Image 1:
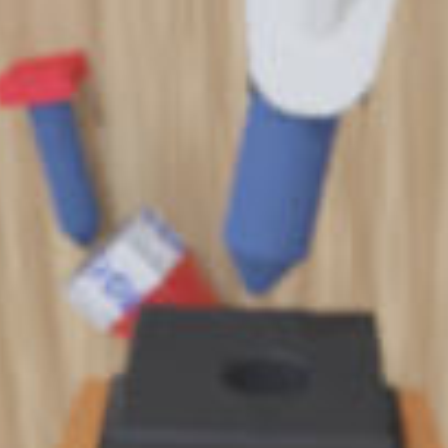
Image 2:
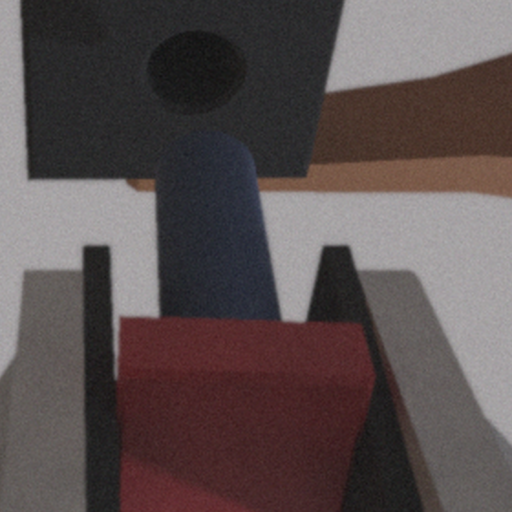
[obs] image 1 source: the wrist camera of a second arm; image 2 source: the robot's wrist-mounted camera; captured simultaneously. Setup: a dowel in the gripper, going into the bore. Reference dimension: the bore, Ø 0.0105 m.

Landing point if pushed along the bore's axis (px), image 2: [192, 85]
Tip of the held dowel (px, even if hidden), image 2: [201, 142]

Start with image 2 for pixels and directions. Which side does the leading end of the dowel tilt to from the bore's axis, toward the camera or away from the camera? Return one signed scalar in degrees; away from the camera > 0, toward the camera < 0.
9.9

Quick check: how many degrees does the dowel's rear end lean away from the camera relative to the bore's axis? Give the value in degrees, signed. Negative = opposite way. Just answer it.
-9.9
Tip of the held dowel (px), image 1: [255, 293]

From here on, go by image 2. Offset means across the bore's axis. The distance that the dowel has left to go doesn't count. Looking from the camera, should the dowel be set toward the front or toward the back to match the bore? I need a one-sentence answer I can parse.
It should be set toward the front.

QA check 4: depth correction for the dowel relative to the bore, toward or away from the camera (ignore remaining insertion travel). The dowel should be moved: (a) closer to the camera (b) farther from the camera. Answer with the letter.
a
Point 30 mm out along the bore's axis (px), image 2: [224, 270]
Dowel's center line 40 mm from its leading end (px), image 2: [229, 417]
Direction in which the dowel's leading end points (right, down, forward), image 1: [-0.18, 0.91, 0.38]
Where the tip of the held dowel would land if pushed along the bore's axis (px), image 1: [252, 371]
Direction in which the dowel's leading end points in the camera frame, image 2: [0.05, -0.58, 0.81]
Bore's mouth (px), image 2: [193, 73]
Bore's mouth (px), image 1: [267, 372]
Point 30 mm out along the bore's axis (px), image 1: [277, 123]

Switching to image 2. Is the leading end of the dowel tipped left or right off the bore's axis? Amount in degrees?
Right, 1.5°

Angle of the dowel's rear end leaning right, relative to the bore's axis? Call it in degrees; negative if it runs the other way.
-1.5
